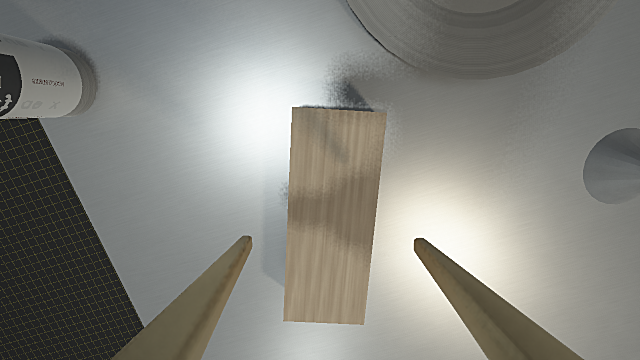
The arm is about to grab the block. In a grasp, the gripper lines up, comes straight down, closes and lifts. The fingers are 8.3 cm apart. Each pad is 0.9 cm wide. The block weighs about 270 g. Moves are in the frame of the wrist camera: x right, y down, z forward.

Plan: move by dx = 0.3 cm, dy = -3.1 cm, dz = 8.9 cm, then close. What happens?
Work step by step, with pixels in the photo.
Open fingertips: [280, 180] and [383, 182]
Their height above the table: 1.2 cm
Way in: clear.
The fingers overlap it by 3.0 cm from their tips.
Width at the pads: 6.3 cm
Once gripped, the pads press on it head-on.
Weight: about 270 g
Center of mass: [329, 215], 2.6 cm horizontally from the middle of where it's gripped
The pads can hold that.
Answer: It's held firmly, and lifts cleanly.
